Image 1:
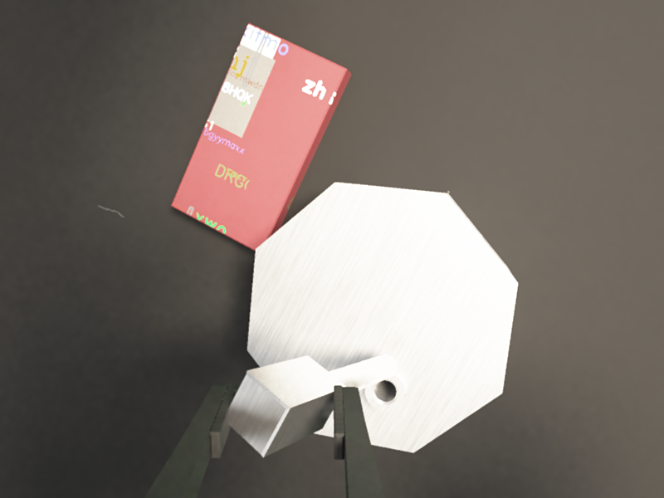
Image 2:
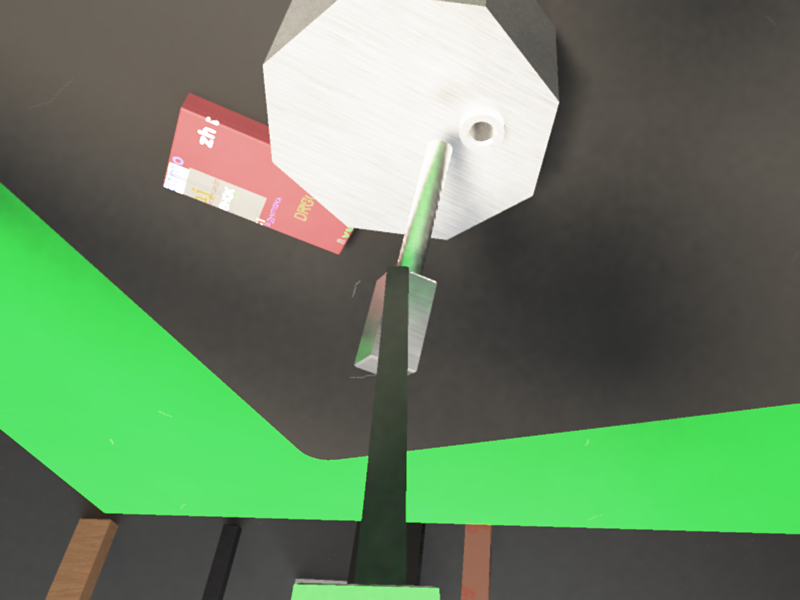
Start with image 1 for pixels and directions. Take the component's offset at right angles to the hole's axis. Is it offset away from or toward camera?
Toward
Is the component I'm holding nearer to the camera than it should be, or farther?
It's nearer than it should be.
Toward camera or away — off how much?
11 mm toward the camera.
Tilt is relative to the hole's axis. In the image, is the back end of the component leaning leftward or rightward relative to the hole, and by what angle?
Leftward, 18°
